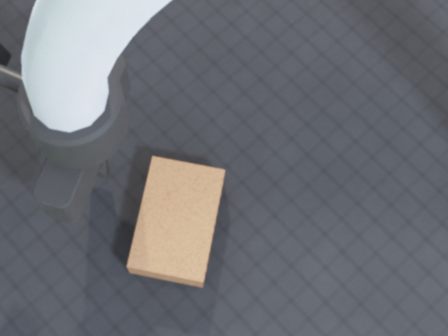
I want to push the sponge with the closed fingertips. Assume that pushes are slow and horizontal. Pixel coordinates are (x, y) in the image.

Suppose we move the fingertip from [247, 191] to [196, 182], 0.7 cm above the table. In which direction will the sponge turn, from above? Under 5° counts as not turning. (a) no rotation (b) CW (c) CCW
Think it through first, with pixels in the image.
In the image, it goes mostly left.
The center of mass is at [177, 221].
The push's line passes above the center of mass.
Pushing left, above the center of mass, turns it counterclockwise.
Answer: c
